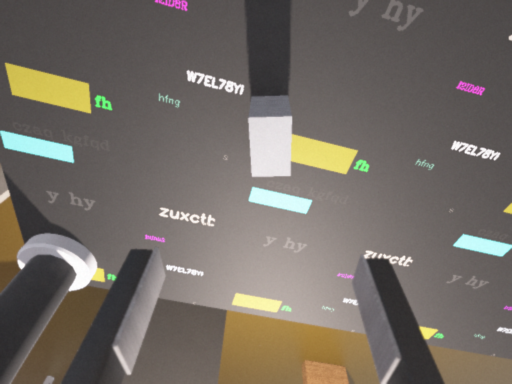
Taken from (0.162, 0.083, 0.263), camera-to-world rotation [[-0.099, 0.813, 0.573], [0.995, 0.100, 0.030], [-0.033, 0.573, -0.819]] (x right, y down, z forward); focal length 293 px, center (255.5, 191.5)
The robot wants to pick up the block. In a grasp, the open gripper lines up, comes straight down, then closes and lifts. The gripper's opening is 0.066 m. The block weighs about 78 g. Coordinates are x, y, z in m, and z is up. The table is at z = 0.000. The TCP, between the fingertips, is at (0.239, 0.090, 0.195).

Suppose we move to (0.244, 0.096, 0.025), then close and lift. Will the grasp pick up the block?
Yes

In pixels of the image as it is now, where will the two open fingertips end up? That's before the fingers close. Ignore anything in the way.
(230, 108) and (310, 111)

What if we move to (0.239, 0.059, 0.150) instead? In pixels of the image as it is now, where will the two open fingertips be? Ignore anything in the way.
(125, 181) and (267, 185)

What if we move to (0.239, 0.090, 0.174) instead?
(177, 221) and (342, 227)

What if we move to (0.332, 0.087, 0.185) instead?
(177, 360) and (297, 365)

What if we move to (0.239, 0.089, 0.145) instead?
(191, 181) and (328, 186)

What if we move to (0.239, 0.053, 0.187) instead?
(67, 235) and (249, 241)

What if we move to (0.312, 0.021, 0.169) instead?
(62, 302) and (181, 307)

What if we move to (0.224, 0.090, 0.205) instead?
(148, 251) and (379, 259)
